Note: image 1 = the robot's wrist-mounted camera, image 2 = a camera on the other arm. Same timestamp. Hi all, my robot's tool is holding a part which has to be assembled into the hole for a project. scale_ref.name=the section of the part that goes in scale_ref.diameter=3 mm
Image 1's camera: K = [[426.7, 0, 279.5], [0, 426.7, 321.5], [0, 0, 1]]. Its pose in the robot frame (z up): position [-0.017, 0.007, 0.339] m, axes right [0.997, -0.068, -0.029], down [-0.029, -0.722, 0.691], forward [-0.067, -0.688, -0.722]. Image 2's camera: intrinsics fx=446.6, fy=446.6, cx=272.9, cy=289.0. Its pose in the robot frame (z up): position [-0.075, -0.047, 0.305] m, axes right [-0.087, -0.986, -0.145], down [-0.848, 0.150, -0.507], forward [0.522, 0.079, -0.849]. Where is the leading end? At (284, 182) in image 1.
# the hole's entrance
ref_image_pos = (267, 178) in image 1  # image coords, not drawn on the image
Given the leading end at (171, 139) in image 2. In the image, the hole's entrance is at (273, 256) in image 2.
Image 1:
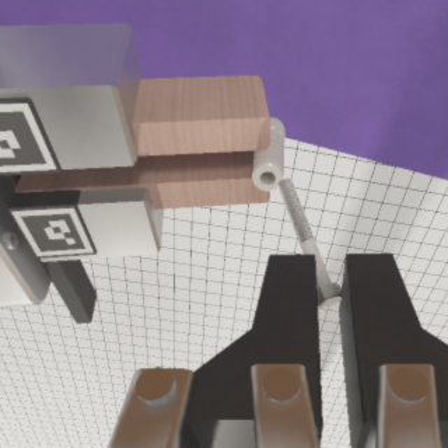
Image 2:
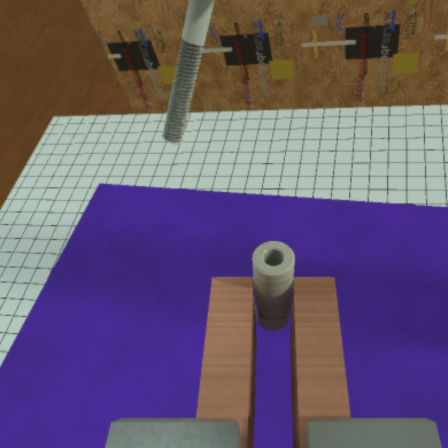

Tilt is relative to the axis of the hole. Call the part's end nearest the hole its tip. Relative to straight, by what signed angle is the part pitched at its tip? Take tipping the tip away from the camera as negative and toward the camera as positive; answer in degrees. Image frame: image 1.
+19.9°
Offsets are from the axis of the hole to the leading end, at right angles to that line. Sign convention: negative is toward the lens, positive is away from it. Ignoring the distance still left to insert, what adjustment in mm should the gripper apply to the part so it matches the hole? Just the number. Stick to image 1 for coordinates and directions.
15.2
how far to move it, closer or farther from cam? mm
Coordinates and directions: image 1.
farther, 15.2 mm
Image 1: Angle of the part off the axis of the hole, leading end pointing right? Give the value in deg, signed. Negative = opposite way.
-20.0
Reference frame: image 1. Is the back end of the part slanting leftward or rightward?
It slants rightward.
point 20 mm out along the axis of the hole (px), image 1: (264, 230)
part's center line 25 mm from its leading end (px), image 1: (329, 299)
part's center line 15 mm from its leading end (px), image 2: (195, 29)
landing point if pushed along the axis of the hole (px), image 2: (195, 239)
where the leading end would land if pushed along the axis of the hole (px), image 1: (285, 120)
